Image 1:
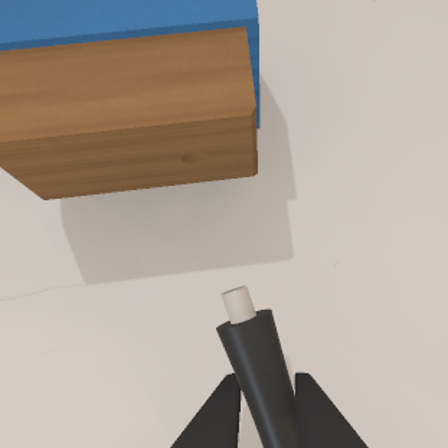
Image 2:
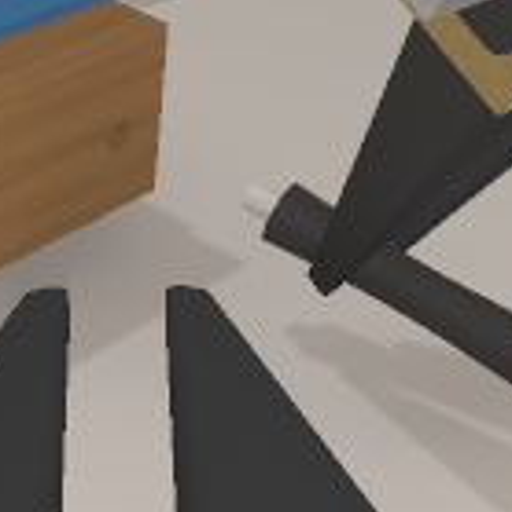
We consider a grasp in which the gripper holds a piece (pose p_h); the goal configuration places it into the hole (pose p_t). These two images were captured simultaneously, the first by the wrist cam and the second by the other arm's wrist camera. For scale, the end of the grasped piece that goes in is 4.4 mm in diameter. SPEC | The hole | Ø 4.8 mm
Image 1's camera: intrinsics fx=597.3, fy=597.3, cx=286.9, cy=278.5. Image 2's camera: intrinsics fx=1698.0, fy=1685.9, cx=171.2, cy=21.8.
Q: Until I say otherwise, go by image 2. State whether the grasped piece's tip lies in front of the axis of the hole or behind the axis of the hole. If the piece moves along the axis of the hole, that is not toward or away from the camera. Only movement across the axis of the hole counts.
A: behind
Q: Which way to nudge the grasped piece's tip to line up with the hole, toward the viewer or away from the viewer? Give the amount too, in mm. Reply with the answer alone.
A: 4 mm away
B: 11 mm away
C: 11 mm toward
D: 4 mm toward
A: D
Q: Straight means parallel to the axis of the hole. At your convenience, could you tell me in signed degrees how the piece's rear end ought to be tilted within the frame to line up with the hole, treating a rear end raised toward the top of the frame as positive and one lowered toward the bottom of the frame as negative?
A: +4°
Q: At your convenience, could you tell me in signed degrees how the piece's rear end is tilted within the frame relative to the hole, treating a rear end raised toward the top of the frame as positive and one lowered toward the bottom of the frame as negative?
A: -4°
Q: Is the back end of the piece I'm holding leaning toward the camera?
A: No.
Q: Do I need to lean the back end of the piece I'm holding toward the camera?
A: Yes.
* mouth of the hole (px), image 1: (195, 158)
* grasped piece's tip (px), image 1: (233, 289)
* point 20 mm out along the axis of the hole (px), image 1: (209, 278)
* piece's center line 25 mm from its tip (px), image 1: (282, 432)
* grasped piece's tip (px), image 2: (249, 193)
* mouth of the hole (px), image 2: (119, 136)
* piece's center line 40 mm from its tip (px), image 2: (501, 340)
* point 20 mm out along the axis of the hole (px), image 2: (224, 187)
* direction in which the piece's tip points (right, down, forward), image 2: [-0.83, -0.46, 0.31]
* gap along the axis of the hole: 22 mm
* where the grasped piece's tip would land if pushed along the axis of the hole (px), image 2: (134, 137)
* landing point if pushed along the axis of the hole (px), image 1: (217, 158)
